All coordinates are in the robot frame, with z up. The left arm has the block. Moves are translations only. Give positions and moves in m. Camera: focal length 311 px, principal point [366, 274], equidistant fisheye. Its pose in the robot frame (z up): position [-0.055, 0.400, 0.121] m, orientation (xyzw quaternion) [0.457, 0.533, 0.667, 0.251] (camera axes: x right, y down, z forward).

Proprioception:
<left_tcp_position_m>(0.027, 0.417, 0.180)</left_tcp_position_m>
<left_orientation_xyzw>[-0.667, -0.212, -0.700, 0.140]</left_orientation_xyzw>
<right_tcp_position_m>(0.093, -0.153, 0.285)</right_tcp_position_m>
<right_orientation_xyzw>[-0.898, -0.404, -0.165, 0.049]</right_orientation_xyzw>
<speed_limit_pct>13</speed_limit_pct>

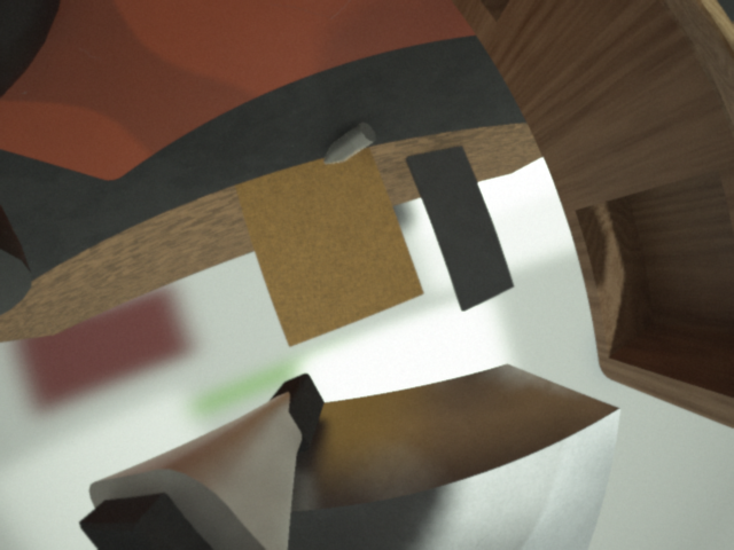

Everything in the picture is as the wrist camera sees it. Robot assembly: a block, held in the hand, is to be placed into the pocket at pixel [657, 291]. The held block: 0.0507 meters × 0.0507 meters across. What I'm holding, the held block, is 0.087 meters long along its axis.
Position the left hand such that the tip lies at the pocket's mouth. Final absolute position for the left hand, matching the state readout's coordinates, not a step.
(-0.004, 0.440, 0.139)
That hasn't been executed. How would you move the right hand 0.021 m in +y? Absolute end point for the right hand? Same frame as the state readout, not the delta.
(0.093, -0.132, 0.285)
